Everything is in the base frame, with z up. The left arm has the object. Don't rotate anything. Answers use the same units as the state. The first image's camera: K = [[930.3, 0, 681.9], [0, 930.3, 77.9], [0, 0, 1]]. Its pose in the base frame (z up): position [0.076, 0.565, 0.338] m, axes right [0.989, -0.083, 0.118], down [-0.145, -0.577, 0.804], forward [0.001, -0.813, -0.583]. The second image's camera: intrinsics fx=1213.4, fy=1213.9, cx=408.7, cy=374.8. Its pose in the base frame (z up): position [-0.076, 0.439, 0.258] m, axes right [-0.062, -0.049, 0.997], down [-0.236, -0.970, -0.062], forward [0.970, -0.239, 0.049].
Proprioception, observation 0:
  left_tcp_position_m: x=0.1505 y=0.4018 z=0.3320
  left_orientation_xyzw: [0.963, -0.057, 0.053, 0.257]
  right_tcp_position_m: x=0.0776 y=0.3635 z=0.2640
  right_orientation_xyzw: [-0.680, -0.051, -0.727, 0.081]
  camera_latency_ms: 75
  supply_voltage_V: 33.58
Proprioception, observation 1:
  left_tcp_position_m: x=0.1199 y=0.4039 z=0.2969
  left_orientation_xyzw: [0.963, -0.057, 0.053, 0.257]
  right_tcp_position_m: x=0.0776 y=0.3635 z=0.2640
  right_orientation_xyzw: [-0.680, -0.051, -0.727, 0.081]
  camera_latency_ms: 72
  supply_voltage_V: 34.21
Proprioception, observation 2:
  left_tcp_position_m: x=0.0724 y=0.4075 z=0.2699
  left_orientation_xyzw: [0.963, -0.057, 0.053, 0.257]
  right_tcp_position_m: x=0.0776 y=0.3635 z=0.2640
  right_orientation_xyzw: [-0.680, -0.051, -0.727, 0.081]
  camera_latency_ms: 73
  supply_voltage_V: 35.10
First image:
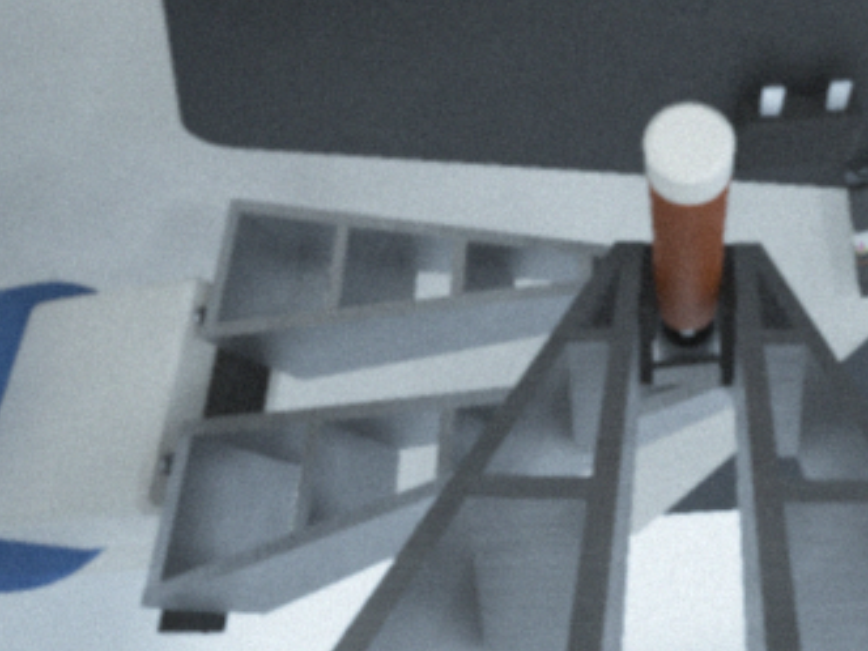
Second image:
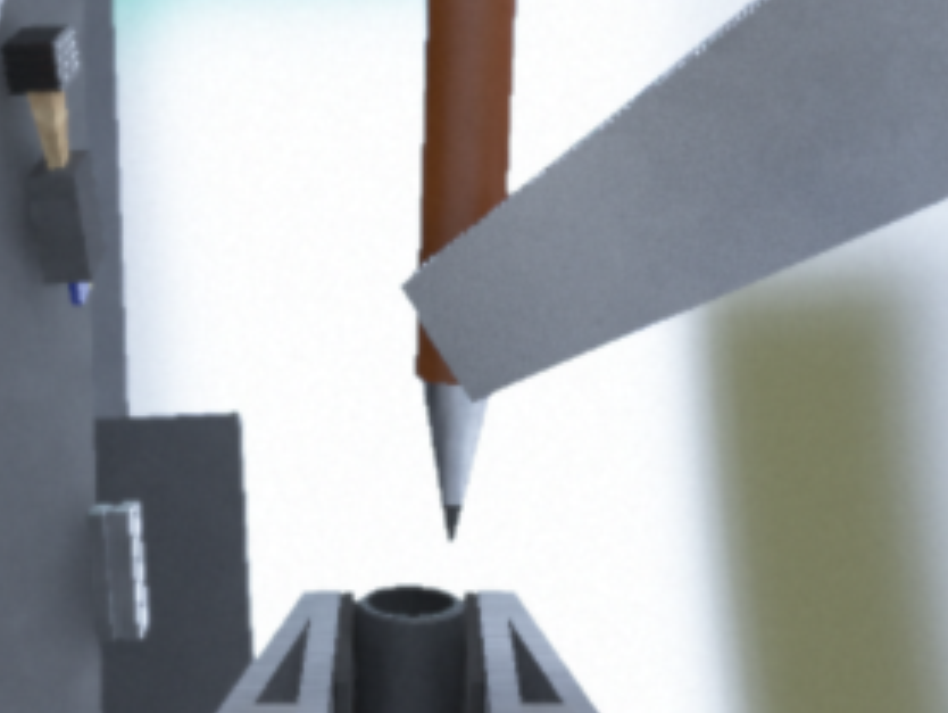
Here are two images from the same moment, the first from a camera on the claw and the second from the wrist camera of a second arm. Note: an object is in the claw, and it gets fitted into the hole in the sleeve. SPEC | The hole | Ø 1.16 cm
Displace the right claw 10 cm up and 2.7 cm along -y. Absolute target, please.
x=0.0776 y=0.3365 z=0.3640
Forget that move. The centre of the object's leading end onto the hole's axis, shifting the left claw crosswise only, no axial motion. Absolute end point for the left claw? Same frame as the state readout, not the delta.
x=0.0731 y=0.4078 z=0.2650
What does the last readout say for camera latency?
73 ms
